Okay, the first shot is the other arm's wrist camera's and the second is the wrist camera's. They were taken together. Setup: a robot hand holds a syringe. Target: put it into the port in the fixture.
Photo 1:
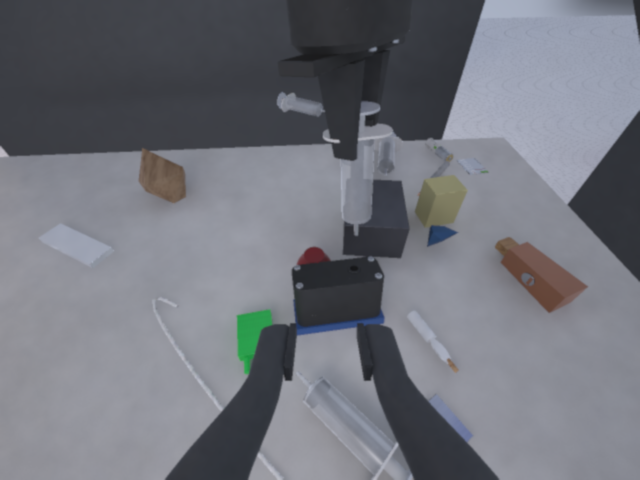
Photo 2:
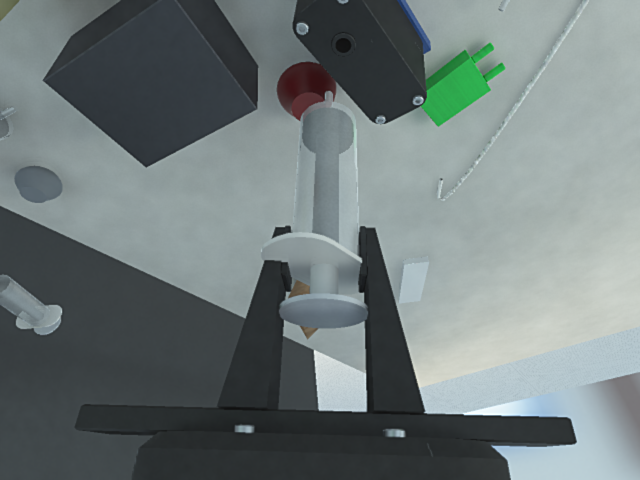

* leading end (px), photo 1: [356, 234]
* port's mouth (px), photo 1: [354, 268]
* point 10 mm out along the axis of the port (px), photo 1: [354, 259]
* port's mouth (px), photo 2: [343, 45]
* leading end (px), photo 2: [328, 94]
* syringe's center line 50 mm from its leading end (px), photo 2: [326, 188]
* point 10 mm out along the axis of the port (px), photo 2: [342, 59]
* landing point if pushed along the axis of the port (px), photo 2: [333, 47]
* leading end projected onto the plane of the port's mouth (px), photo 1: [355, 264]

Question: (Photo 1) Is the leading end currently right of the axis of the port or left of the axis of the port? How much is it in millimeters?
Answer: right, 0.7 mm

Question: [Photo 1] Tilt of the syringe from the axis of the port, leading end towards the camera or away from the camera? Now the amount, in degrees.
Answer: away, 3°

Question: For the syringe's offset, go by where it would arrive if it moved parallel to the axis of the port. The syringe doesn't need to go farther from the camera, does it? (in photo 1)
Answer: No, it doesn't.

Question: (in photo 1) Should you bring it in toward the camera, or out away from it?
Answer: In toward the camera

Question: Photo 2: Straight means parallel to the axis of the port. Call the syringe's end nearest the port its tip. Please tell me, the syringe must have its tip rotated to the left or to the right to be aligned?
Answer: To the right.

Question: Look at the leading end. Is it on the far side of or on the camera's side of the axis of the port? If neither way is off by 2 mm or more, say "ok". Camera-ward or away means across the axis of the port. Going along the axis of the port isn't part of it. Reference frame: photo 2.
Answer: ok

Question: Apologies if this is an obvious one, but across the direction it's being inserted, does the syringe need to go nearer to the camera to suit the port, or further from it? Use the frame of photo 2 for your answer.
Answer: nearer
